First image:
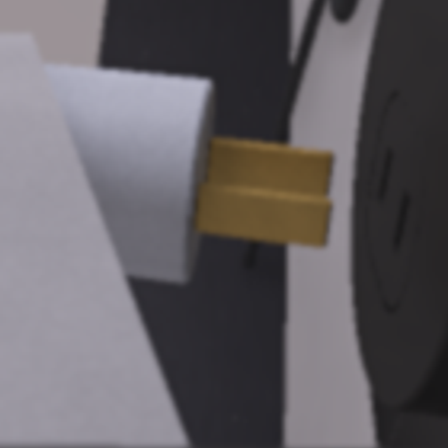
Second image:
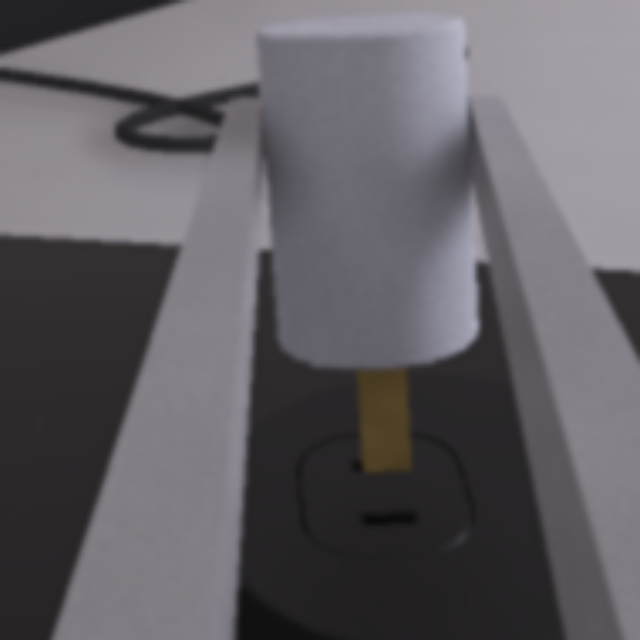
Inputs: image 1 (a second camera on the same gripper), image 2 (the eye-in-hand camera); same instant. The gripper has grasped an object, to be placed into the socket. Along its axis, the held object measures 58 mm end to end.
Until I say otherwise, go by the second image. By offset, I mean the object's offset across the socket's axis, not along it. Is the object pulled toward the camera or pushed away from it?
pulled
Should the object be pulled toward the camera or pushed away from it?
pushed
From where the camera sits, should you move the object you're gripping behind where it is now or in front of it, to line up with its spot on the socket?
Behind
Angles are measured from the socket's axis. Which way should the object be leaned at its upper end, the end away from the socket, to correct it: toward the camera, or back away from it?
Toward the camera
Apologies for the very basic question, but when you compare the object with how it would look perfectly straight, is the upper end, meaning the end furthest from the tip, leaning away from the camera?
Yes
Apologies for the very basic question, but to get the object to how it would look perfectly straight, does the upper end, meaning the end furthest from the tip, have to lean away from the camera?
No
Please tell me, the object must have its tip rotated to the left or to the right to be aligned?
To the left.
